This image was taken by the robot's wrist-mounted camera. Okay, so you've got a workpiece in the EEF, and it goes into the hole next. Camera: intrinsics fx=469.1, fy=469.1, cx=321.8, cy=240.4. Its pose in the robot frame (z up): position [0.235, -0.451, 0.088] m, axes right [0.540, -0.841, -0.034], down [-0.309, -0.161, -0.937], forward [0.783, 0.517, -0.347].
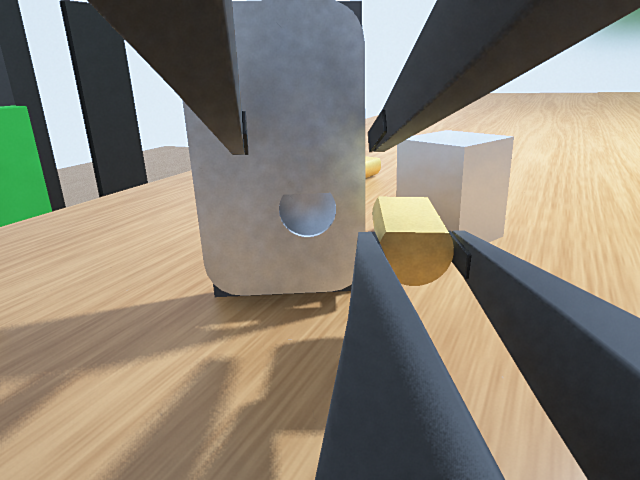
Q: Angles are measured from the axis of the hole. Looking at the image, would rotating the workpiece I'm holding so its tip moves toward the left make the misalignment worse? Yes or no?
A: No
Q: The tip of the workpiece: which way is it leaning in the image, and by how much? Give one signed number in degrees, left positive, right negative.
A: -5°
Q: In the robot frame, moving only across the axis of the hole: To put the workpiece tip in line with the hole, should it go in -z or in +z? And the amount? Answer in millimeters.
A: 1 mm -z
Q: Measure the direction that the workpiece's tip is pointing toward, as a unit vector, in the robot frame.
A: [0.87, 0.50, 0.00]
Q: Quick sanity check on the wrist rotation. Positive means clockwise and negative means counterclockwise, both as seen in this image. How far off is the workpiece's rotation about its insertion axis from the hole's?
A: 2°
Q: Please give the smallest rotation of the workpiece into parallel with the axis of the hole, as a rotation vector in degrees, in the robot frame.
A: [0, 0, 5]
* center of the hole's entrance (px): [307, 209]
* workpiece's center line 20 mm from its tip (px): [408, 233]
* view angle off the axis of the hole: 16°
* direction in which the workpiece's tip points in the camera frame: [0.05, -0.35, 0.94]
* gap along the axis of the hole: 12 mm
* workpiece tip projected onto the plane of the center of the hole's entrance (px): [395, 203]
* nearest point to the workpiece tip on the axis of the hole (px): [307, 220]
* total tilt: 5°
